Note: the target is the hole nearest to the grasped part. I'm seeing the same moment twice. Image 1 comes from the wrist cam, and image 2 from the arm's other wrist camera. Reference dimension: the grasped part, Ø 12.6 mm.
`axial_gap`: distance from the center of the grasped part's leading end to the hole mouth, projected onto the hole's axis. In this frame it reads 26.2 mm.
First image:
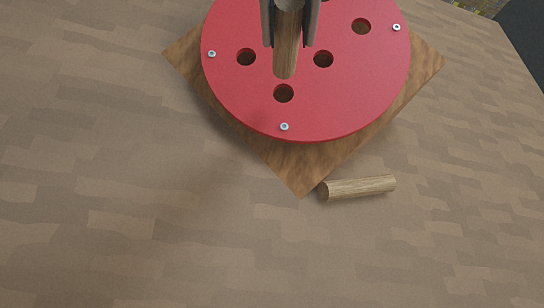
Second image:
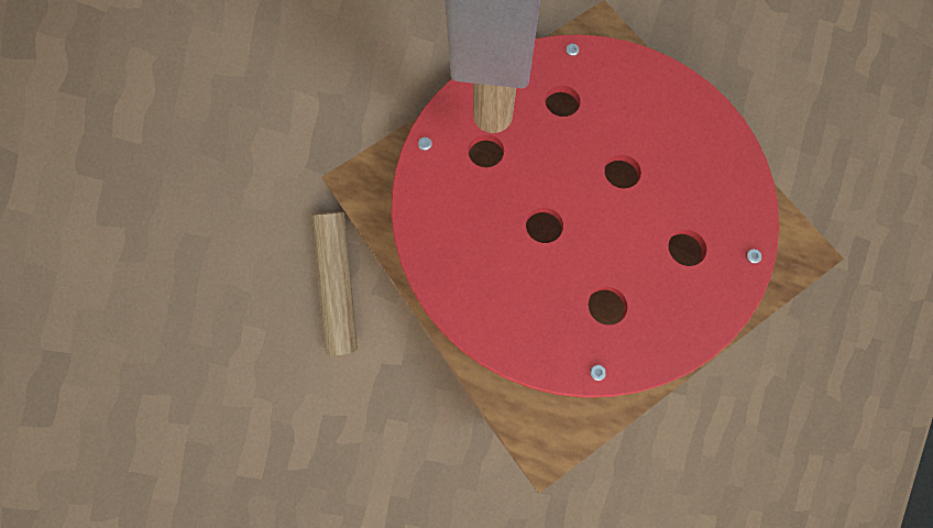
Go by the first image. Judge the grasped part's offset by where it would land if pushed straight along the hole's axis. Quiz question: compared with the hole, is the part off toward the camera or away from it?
Away from it
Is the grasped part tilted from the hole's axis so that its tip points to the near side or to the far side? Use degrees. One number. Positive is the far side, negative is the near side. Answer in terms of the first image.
-1
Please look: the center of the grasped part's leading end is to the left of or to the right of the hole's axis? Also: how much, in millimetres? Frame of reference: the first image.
0 mm
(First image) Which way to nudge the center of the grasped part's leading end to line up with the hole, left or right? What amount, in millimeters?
0 mm
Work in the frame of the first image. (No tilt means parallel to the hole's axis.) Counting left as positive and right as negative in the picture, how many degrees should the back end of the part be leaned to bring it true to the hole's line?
2°
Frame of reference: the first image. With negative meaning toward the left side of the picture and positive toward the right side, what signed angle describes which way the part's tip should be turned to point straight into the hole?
+2°
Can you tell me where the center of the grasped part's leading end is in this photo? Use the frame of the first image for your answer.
(283, 69)
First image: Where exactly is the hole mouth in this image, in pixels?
(283, 93)
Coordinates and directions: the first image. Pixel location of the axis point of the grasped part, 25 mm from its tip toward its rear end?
(286, 42)
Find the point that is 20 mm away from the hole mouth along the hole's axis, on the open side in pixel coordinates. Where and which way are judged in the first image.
(283, 77)
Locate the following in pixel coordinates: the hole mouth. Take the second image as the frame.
(486, 150)
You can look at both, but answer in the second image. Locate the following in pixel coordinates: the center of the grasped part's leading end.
(492, 114)
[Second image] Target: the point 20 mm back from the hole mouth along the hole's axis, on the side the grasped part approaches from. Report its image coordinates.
(486, 123)
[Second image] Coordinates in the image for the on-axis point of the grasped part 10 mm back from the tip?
(494, 99)
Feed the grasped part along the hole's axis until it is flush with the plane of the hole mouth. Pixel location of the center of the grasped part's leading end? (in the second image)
(491, 151)
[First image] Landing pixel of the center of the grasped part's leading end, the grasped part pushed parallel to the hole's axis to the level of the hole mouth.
(283, 90)
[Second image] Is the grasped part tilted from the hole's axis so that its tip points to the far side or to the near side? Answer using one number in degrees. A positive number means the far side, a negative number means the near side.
2
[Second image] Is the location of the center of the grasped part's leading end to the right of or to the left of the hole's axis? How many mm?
2 mm right
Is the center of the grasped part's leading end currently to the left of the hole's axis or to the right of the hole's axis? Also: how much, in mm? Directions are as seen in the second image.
2 mm right
